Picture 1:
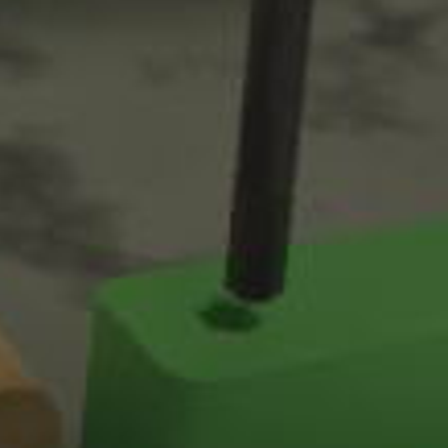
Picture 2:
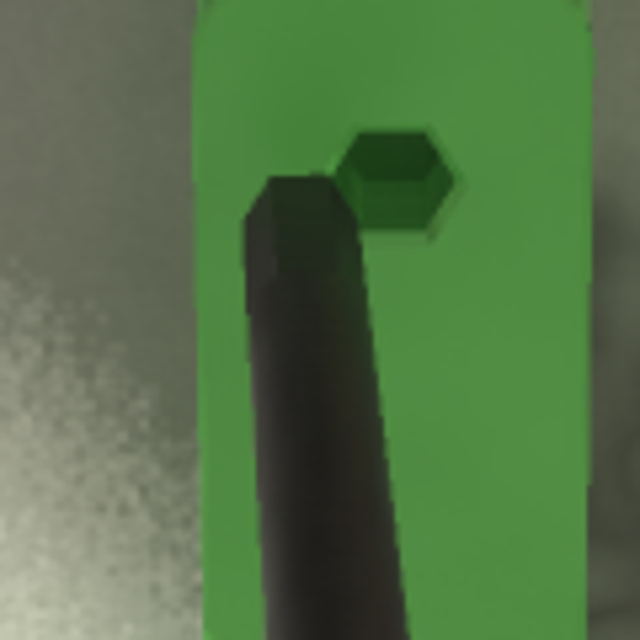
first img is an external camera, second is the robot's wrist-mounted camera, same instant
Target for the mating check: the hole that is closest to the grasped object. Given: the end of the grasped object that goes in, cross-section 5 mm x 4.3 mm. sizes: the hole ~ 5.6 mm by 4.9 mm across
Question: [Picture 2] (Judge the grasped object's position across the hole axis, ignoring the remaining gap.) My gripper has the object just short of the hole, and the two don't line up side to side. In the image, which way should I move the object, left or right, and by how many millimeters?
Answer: Right, 4 mm

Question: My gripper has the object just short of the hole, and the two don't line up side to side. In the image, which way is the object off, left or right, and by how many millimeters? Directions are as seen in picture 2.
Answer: Left, 4 mm

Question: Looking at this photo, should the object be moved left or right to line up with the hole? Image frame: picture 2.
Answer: It should be moved right.

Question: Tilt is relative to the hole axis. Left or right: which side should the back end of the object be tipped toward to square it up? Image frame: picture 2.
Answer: Left

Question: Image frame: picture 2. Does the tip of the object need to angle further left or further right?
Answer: Further right
